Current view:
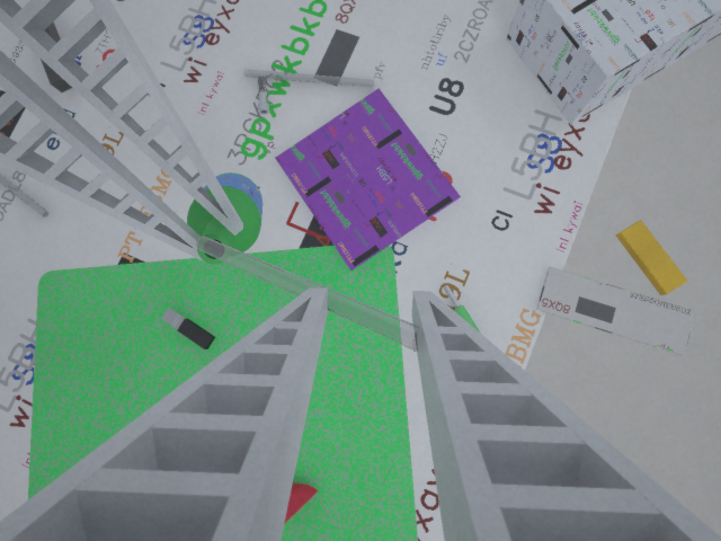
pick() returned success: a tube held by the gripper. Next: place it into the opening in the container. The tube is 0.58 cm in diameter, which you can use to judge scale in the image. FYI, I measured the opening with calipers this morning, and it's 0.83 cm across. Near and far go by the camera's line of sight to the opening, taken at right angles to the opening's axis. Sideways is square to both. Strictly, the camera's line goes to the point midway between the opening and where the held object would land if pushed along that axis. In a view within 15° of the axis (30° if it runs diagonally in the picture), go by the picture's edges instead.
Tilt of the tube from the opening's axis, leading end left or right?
Left
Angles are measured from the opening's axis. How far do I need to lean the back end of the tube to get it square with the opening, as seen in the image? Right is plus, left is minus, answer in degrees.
-30.3°
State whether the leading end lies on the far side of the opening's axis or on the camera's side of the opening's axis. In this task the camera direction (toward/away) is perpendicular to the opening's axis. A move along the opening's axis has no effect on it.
Camera's side
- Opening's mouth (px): [213, 249]
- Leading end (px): [202, 243]
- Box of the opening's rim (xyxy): [203, 239, 224, 259]
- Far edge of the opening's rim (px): [209, 258]
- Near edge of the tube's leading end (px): [204, 236]
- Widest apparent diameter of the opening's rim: 22 px
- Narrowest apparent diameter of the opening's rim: 19 px
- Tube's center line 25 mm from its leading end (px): [236, 258]
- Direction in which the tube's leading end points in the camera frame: [-0.70, -0.25, 0.66]
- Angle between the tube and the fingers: 46.5 degrees
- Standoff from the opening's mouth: 4 mm
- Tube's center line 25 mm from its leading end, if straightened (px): [192, 263]
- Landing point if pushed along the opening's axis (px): [204, 241]
